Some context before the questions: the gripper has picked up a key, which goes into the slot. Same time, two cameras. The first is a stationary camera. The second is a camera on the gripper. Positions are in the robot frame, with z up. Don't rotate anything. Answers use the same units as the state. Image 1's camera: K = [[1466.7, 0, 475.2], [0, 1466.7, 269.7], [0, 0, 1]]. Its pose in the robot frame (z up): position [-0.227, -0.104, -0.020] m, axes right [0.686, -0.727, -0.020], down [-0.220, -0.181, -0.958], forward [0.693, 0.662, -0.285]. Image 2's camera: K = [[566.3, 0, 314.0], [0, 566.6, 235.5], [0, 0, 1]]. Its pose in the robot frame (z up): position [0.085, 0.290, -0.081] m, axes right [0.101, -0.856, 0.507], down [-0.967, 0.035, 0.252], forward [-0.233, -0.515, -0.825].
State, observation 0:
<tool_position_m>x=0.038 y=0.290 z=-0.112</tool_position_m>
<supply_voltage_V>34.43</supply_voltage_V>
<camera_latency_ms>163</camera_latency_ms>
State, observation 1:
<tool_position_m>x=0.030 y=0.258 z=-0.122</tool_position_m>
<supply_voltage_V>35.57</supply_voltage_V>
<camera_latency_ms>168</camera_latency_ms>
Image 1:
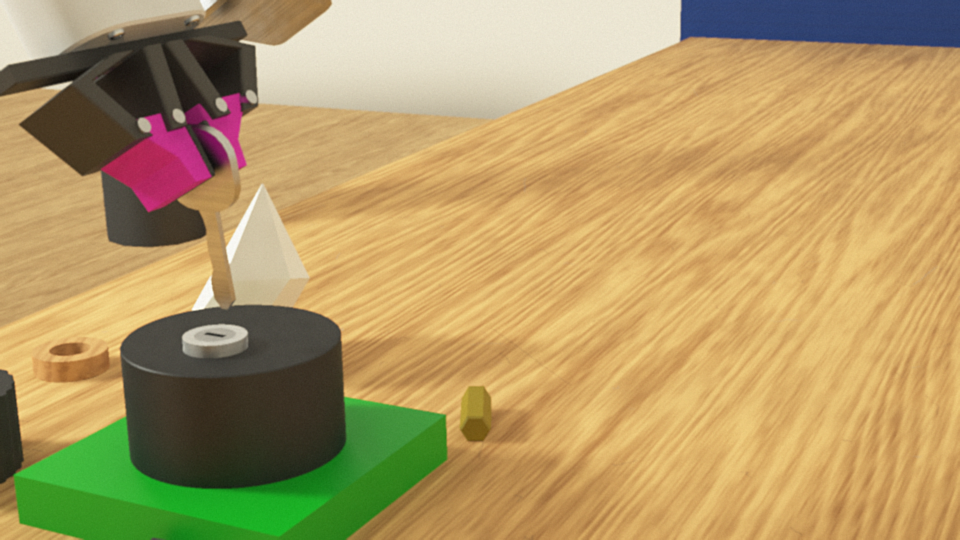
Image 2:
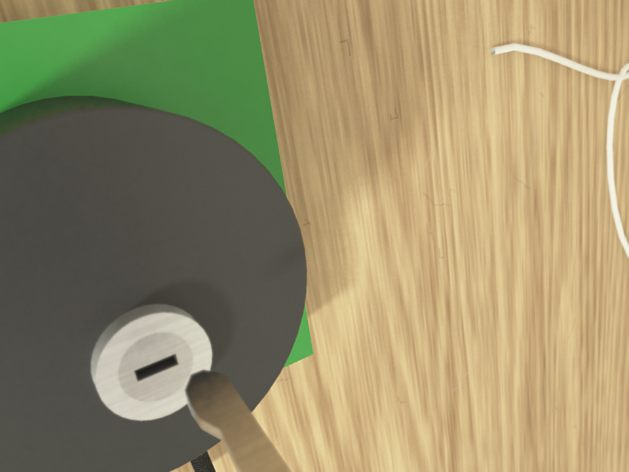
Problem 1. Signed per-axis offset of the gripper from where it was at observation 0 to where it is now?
x=-0.008 y=-0.032 z=-0.010
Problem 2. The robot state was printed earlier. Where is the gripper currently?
x=0.030 y=0.258 z=-0.122
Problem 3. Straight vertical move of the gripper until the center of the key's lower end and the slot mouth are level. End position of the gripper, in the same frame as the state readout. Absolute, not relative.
x=0.030 y=0.258 z=-0.131
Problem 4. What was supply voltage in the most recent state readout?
35.57 V
